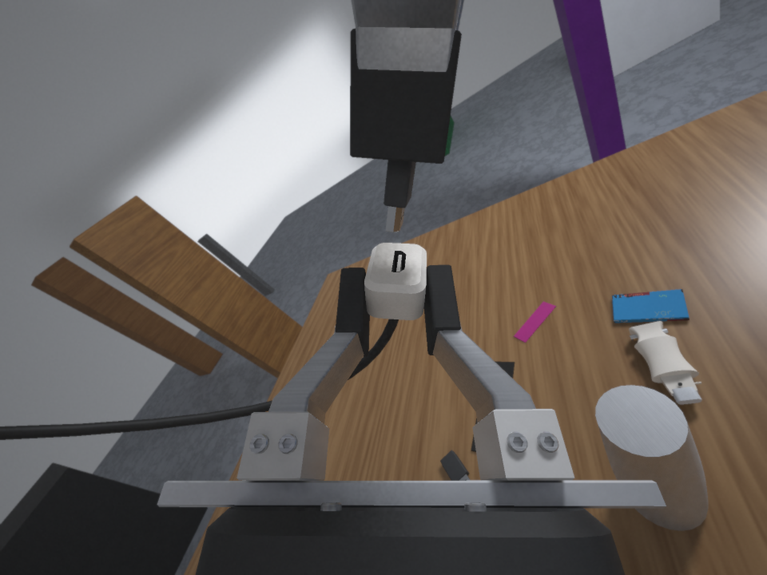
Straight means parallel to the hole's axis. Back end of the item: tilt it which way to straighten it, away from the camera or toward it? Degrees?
Toward the camera, 13.4°
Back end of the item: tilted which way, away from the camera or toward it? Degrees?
Away from the camera, 13.4°
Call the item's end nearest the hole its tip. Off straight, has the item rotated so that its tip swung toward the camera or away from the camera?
Toward the camera
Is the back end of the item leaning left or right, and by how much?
Right, 6.5°
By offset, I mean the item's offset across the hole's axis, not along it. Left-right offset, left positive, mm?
2 mm
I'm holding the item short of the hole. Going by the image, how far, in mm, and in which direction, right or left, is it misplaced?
2 mm, left
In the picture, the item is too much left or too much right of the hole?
Too much left
